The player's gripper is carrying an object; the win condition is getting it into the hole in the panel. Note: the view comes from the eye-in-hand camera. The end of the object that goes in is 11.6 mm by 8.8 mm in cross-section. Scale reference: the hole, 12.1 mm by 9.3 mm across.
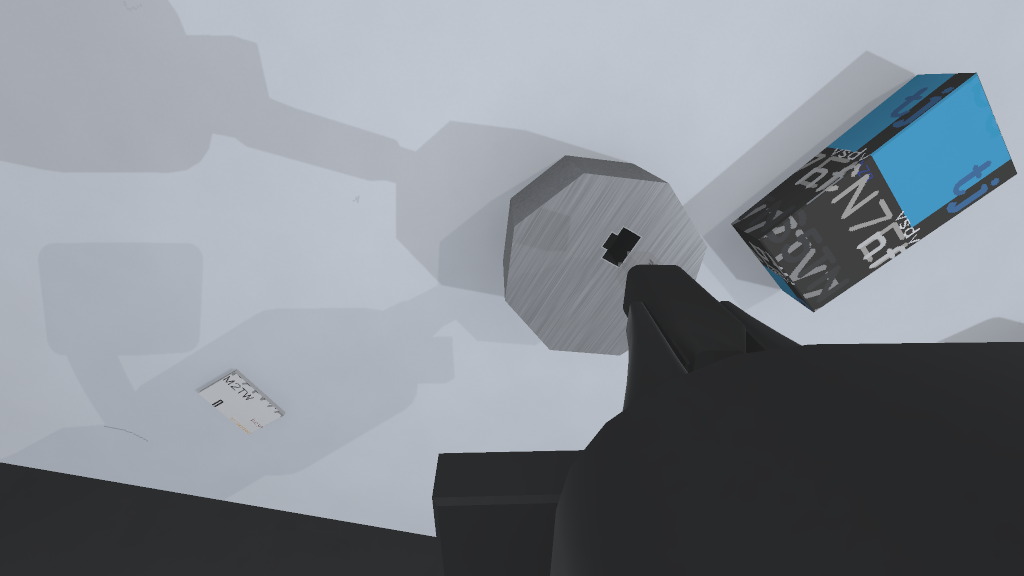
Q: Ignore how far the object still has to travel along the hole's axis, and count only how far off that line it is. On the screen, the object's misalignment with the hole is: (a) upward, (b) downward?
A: (b) downward

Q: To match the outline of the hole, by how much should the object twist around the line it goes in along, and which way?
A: Clockwise, 29°.

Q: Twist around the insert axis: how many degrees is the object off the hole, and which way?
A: 29°, counterclockwise

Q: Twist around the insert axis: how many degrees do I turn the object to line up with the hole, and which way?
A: 29°, clockwise

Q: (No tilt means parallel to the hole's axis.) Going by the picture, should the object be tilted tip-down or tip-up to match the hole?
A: tip-up

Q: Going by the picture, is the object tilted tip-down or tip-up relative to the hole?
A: tip-down

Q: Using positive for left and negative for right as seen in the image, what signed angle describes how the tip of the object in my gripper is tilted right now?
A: -2°

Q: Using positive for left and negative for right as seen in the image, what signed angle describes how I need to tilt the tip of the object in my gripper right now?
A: 2°

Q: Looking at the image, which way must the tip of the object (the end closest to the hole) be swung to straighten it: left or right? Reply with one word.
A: left
